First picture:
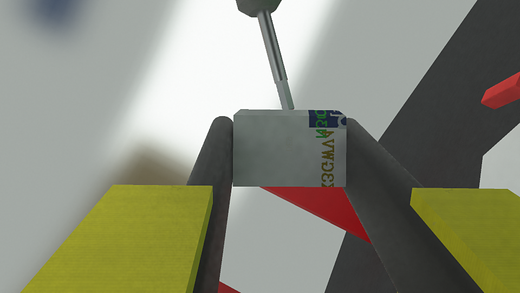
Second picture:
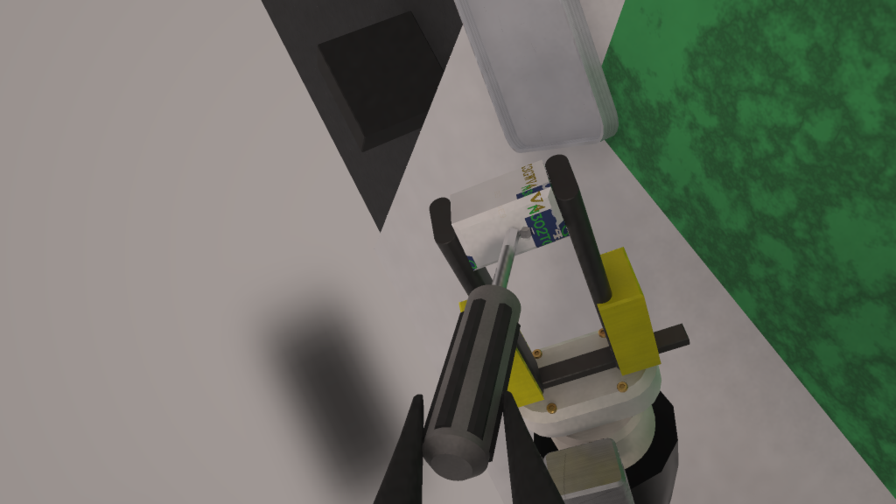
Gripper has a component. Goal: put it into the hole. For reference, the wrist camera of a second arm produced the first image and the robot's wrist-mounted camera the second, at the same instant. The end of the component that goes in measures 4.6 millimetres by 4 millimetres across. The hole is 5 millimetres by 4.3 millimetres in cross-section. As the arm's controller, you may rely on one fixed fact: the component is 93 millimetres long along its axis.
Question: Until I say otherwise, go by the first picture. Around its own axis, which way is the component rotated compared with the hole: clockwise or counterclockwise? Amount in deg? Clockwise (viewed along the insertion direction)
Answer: clockwise, 5°
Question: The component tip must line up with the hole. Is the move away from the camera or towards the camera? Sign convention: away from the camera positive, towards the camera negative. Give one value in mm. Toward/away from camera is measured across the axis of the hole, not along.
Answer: -1.8
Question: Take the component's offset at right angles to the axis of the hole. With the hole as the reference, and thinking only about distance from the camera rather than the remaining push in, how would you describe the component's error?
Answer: Further from the camera than the target
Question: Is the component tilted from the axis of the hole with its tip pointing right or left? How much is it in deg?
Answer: right, 15°
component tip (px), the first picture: x=288, y=110
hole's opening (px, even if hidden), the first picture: x=301, y=111
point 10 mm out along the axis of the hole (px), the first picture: x=301, y=81
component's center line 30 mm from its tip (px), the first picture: x=266, y=23
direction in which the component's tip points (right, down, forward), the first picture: [0.25, 0.97, 0.00]
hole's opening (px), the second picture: x=526, y=233
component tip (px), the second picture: x=513, y=232
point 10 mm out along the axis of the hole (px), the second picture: x=529, y=248
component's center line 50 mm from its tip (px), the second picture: x=486, y=336
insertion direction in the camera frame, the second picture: [-0.01, -0.52, 0.85]
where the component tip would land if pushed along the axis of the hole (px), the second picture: x=513, y=231
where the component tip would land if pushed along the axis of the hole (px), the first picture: x=288, y=112
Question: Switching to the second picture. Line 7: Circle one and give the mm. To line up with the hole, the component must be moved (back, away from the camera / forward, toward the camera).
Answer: Back, away from the camera, 1.6 mm
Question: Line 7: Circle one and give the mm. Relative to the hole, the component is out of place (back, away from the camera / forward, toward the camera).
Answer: Forward, toward the camera, 1.6 mm
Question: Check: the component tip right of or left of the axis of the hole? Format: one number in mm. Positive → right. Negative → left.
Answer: -4.2
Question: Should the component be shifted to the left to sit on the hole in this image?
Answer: No
